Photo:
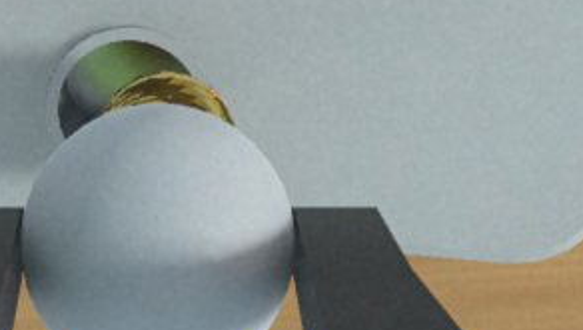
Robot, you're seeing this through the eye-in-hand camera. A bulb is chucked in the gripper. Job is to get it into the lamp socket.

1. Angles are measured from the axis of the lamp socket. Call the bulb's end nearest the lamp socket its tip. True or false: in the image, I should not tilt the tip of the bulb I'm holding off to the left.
False
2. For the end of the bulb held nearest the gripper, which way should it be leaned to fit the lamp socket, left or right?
right
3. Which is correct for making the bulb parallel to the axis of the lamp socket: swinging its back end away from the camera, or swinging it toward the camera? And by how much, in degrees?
0°
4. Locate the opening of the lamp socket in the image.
(129,109)
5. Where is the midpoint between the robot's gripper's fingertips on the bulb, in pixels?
(157,233)
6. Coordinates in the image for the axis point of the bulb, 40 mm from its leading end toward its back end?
(152,296)
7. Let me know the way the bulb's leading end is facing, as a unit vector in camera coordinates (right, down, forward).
[0.03, -0.15, 0.99]
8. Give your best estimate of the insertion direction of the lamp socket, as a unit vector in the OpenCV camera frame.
[0.01, -0.16, 0.99]
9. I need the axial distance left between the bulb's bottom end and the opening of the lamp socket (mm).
8.3 mm
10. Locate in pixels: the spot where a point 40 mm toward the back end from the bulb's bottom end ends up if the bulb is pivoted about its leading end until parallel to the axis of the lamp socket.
(166,301)
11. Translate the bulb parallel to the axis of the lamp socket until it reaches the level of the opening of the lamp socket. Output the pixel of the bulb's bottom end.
(168,111)
